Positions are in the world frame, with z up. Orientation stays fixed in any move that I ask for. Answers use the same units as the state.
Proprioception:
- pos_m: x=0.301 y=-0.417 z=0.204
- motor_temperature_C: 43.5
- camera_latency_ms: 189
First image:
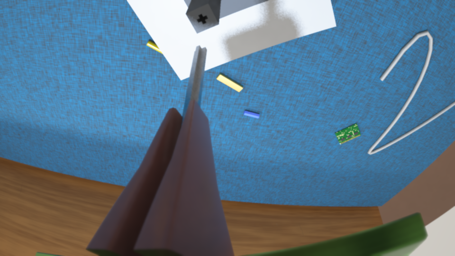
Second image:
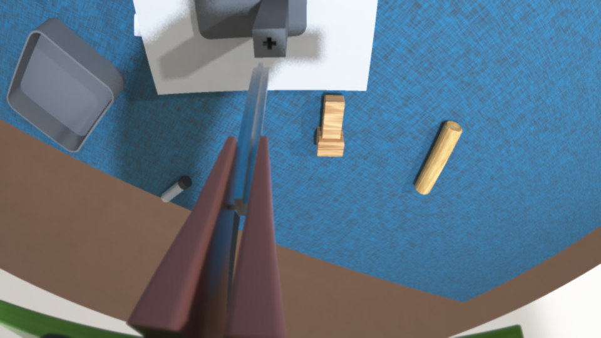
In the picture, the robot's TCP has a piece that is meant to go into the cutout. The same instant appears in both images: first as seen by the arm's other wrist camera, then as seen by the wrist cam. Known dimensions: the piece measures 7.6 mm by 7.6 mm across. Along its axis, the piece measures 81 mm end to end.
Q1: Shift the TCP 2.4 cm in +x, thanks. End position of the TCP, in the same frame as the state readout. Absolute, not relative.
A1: x=0.325 y=-0.417 z=0.204

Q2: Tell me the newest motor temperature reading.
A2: 43.5 C
